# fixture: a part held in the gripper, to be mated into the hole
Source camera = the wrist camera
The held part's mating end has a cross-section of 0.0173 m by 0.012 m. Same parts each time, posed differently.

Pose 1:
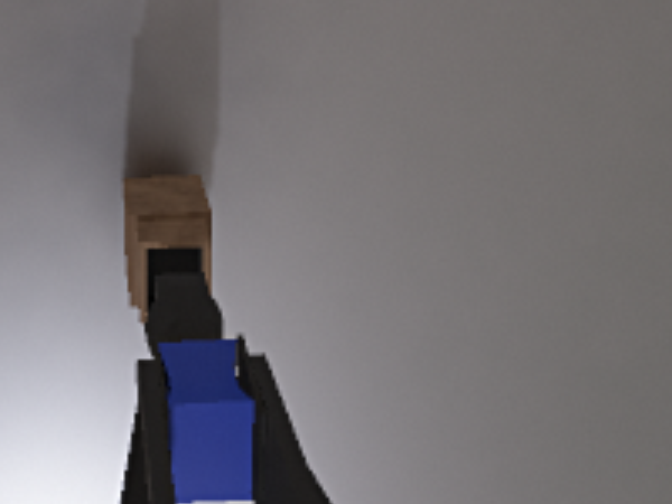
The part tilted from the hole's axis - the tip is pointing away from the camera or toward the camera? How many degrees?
0.0°
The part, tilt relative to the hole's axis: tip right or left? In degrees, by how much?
0.0°
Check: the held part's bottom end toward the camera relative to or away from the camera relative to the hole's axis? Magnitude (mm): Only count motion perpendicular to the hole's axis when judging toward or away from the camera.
0.0 mm
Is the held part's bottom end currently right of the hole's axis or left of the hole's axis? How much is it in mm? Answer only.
0.0 mm
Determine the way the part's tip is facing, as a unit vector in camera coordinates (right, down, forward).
[-0.03, -0.37, 0.93]

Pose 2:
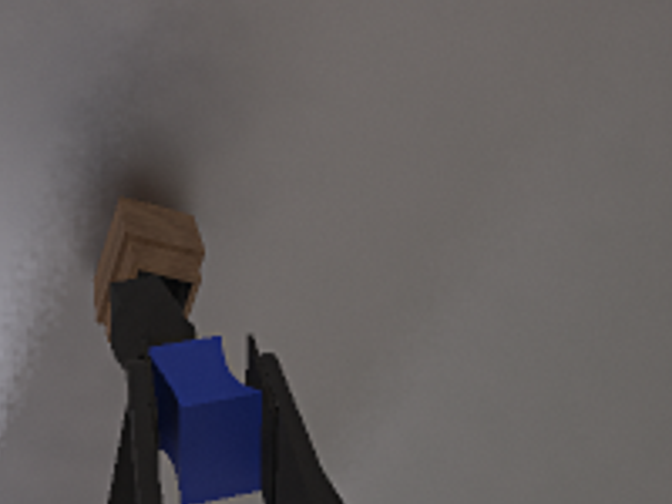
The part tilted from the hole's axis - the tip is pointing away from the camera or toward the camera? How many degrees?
3.0° toward
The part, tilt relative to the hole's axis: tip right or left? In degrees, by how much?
12.8° left
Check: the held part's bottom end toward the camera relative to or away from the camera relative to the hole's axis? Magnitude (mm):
5.5 mm toward
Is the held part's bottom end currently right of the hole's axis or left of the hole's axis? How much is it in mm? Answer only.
5.0 mm left
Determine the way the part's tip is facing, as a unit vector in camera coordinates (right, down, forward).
[-0.26, -0.35, 0.90]
